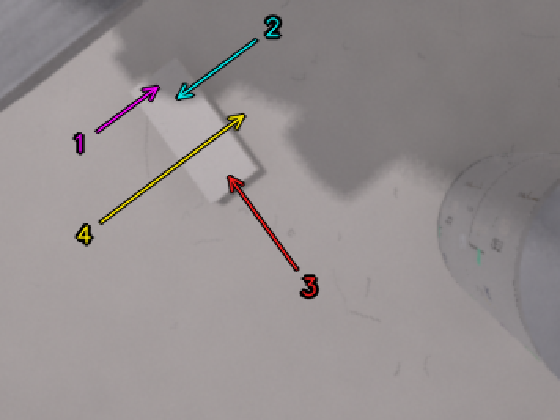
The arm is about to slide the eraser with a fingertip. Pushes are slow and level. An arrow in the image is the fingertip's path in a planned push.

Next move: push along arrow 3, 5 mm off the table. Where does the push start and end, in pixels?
From (296, 269) to (229, 177)

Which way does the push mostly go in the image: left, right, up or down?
up

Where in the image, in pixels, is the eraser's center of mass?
(195, 130)

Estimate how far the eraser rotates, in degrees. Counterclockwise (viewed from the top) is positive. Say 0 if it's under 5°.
0
